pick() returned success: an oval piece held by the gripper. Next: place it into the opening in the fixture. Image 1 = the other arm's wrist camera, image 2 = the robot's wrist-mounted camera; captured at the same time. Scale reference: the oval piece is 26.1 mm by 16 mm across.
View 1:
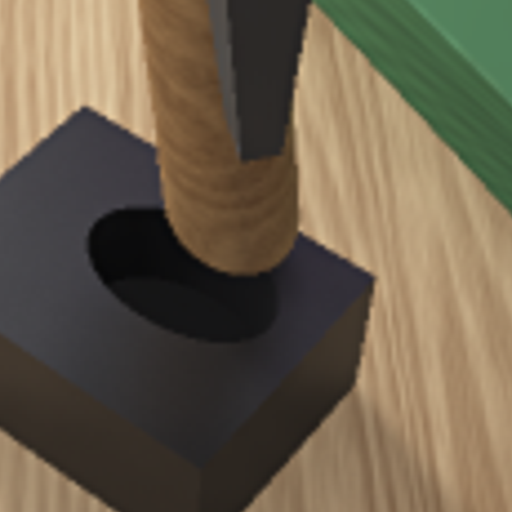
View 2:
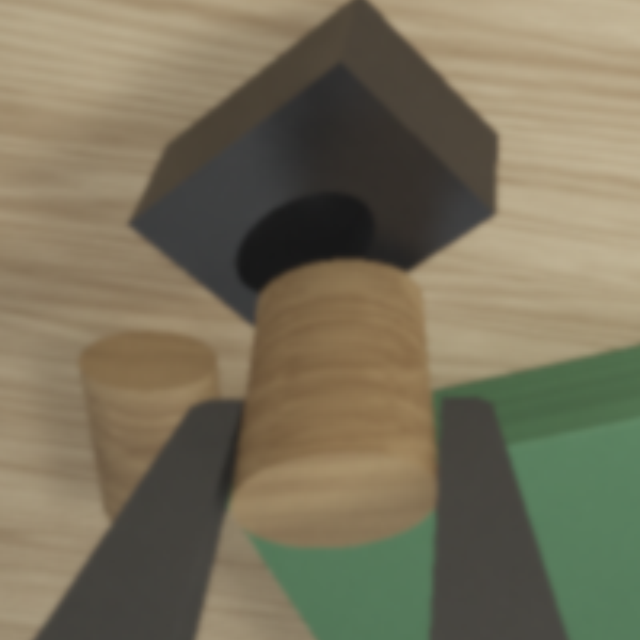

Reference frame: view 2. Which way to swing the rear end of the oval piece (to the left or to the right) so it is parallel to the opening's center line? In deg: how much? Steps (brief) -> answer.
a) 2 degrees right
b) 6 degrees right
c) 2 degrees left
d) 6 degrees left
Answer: Tip at [340, 303]
30 mm back along its center line: [337, 437]
If it were straight, that would be at [310, 452]
The difference has a component of 23.2 px to the right
At about 7.43 px/mm, that's 23.2 / 7.43 = 3.1 mm
Its rear end leans asin(3.1 / 30) = 6° that way, so its tip points to the left
Final answer: d
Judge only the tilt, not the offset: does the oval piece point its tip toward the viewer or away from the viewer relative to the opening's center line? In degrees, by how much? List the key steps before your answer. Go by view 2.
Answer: Tip at [340, 303]
30 mm back along its center line: [337, 437]
If it were straight, that would be at [310, 452]
The difference has a component of 17.4 px toward the viewer
At about 5.14 px/mm, that's 17.4 / 5.14 = 3.4 mm
Its rear end leans asin(3.4 / 30) = 7° that way, so its tip points away from the viewer
Final answer: 7 degrees away
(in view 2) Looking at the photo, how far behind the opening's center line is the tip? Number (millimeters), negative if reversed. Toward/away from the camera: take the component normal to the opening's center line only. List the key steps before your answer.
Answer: View 2: tip at [340, 303], opening at [304, 246]
View 1: tip at [230, 200], opening at [181, 272]
Let g be the gap along the axis, d the offset away from view 2's camera, and s the offset to the right in view 2
s ≈ 7.6 mm
In view 2 it looks 7.3 mm out along the axis: 0.64 g + 0.77 d - 0.03 s = 7.3
In view 1 it looks 5.7 mm across the axis (right is positive): 1.0 d + 0.02 s = 5.7
Solving: g = 5.1 mm, d = 5.5 mm
Final answer: +5.5
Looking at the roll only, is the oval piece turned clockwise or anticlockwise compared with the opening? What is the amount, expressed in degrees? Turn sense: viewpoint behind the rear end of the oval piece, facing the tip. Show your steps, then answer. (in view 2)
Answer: Across its tip, its midline runs from [258, 309] to [422, 297]
Matched to the opening, that would run from [282, 349] to [401, 255]
So it's rolled about 39° clockwise
Final answer: 39 degrees clockwise
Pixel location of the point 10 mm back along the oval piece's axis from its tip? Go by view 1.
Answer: [224, 139]
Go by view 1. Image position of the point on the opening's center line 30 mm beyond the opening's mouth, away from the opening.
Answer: [187, 99]
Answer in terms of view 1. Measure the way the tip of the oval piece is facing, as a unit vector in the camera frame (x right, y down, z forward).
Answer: [0.11, 0.76, 0.64]
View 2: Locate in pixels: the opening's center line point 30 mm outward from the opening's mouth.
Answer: [267, 385]
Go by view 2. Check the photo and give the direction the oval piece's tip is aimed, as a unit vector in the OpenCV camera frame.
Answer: [-0.10, -0.44, 0.89]
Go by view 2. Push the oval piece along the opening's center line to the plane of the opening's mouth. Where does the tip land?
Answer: [345, 282]
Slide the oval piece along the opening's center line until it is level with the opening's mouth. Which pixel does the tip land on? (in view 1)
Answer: [229, 226]
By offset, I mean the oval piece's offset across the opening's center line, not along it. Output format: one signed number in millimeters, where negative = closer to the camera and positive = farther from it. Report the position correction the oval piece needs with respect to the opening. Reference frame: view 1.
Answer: -7.7
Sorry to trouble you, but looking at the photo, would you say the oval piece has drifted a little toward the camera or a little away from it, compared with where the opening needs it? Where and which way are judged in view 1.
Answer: away
